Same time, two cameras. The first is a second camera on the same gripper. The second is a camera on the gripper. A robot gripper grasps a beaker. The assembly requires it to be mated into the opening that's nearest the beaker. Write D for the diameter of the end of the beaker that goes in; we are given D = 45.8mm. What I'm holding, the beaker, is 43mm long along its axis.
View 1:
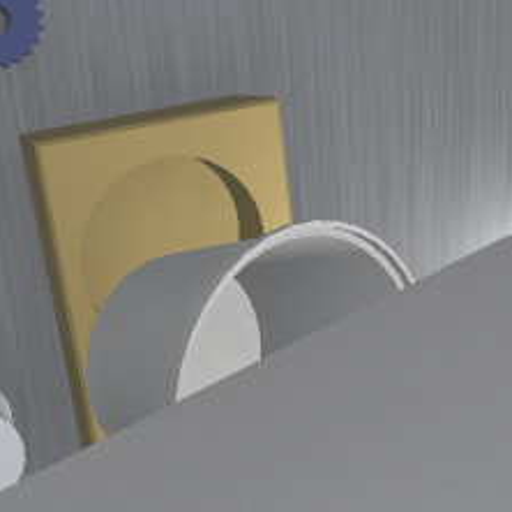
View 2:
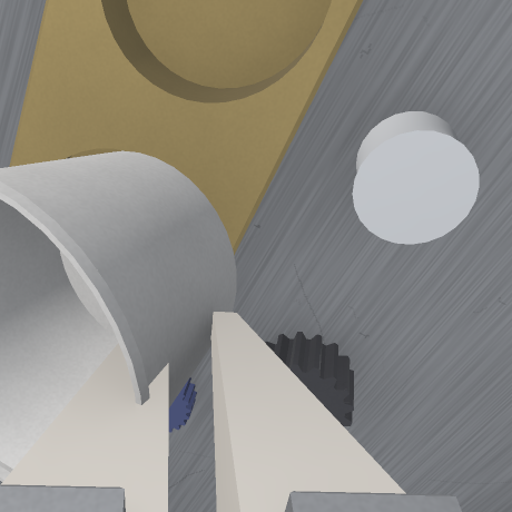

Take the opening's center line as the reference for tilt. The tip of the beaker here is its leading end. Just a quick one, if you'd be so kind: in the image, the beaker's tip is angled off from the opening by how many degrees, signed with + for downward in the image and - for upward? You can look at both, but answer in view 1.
+9°
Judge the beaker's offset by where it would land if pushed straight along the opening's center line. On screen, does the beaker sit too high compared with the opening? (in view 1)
No
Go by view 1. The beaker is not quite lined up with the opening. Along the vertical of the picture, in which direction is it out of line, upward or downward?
Downward
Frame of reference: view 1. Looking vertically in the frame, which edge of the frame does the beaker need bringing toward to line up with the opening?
The top edge
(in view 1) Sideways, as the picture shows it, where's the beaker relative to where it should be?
Too far left
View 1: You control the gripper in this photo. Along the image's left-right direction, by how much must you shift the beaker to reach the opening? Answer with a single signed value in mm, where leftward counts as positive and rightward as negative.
-8.6 mm
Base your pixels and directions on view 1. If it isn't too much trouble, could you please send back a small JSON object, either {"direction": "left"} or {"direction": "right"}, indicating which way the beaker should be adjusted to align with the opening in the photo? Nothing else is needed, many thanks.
{"direction": "right"}
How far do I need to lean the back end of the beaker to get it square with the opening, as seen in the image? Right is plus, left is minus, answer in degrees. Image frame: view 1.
-16°
